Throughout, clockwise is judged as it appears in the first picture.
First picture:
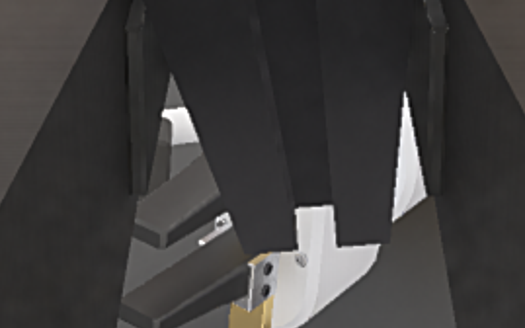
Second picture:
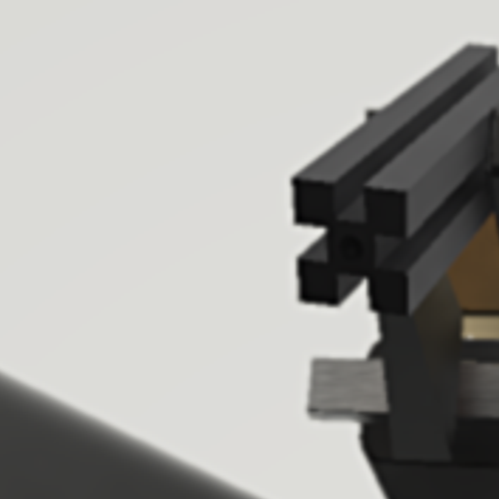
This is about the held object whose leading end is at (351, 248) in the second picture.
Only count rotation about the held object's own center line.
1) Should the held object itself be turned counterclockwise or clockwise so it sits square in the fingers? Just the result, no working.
clockwise
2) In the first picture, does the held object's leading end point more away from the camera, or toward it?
away
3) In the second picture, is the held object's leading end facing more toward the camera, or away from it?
toward
